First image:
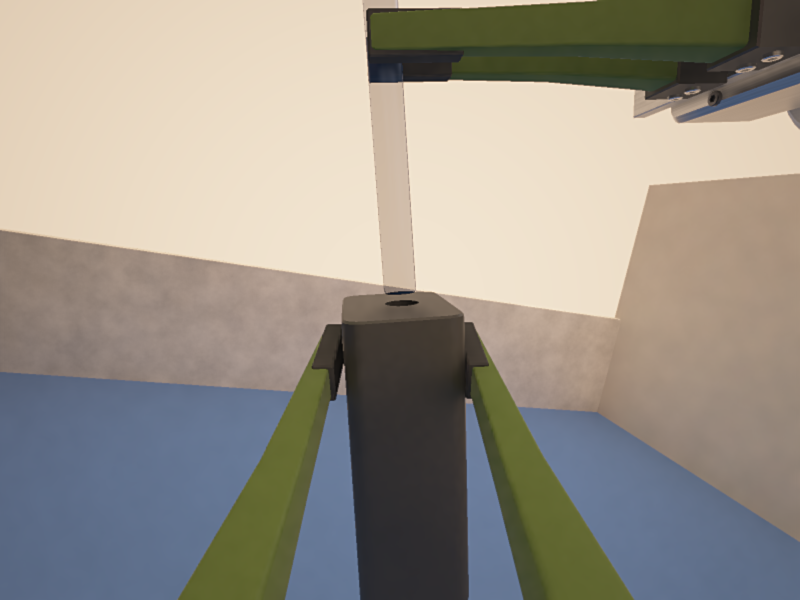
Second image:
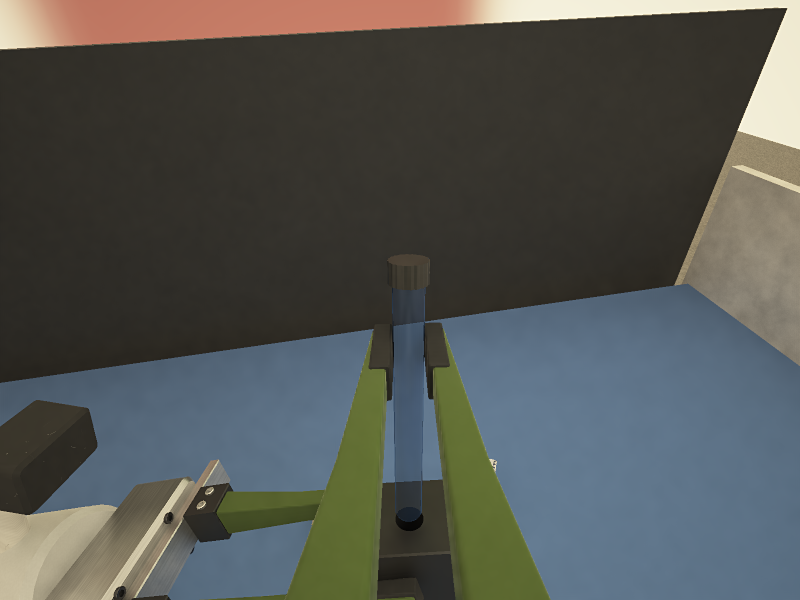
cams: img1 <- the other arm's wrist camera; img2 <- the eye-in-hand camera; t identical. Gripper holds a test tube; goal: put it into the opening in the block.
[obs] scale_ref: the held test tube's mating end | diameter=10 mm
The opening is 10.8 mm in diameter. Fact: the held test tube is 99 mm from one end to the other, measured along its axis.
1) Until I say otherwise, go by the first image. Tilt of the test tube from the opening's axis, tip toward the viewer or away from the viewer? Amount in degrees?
toward, 1°

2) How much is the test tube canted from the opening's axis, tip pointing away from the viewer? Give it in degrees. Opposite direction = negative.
-1

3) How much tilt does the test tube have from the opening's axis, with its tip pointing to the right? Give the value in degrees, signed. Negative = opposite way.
1

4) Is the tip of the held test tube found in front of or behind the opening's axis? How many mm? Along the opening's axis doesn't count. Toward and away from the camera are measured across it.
in front, 0.3 mm

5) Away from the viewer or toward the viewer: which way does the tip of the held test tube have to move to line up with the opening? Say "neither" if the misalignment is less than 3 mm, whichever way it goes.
neither
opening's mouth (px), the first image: [401, 303]
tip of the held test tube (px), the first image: [400, 292]
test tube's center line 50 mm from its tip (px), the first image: [388, 123]
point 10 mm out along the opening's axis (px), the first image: [400, 271]
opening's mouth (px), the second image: [409, 518]
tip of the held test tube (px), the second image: [408, 511]
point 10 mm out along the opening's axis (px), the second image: [408, 499]
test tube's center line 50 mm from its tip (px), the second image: [408, 400]
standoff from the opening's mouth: 3.3 mm
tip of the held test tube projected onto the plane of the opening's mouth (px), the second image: [408, 517]
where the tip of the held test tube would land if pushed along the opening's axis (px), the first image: [400, 303]

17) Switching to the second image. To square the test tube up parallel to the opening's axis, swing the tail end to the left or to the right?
left
